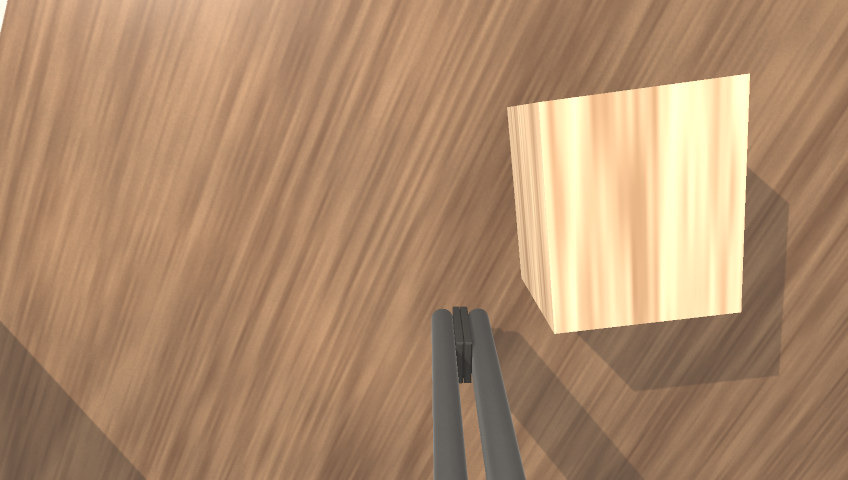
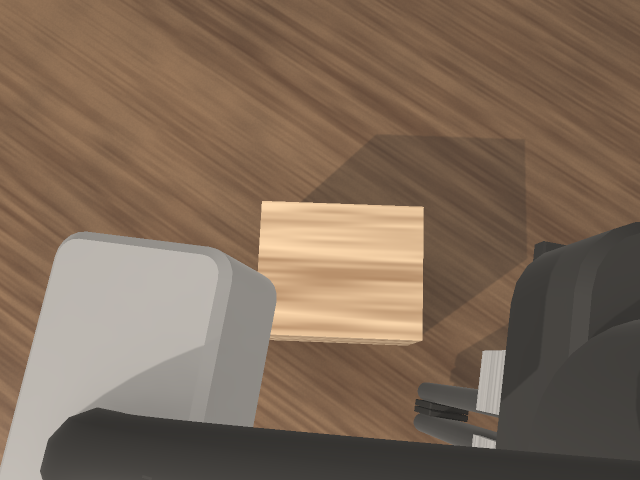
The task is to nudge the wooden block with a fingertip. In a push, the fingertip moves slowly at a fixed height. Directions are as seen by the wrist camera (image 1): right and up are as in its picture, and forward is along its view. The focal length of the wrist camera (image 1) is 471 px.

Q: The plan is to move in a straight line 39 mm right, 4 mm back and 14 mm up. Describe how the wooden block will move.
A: It slides, and turns counterclockwise by about 25° (seen from above).
